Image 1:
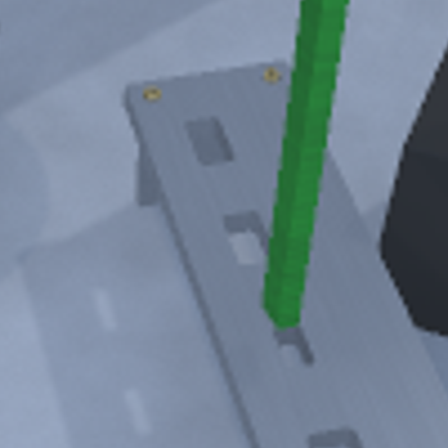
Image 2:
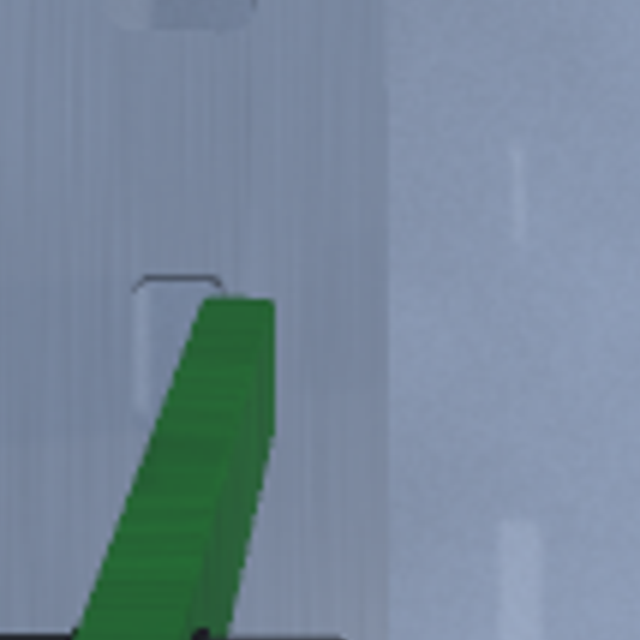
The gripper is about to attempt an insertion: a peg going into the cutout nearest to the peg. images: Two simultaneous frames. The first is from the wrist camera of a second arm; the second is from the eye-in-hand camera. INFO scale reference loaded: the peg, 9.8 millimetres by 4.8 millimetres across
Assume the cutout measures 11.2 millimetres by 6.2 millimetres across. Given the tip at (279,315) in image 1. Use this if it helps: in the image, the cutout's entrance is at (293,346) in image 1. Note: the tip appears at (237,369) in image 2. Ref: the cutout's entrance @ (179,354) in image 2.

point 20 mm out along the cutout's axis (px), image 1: (306,279)
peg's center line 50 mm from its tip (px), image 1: (314,74)
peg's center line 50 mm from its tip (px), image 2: (176,575)
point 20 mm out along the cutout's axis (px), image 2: (184,335)
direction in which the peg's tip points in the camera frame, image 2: [0.00, -0.20, 0.98]
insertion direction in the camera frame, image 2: [-0.10, 0.08, 0.99]
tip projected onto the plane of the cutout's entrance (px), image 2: (233,376)
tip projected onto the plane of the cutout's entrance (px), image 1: (274,343)
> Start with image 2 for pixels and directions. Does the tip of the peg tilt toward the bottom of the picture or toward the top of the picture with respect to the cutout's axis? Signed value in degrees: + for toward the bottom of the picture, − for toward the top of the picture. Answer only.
-16
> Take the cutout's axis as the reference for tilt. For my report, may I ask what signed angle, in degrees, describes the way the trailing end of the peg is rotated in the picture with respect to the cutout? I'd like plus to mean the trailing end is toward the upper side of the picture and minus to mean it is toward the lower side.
-16°
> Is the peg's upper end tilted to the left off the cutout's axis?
yes
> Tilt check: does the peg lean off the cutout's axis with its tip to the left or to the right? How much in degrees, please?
right, 5 degrees
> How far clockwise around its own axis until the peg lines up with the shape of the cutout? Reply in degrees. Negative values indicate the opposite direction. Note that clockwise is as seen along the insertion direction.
0
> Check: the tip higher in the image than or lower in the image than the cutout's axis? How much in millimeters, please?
lower, 1.5 mm
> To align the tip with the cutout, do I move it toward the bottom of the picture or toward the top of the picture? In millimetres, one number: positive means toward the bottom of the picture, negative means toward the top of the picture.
-1.5
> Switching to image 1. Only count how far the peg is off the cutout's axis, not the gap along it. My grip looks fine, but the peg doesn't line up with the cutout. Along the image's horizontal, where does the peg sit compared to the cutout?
To the left of it.
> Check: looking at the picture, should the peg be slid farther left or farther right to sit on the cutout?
Farther right
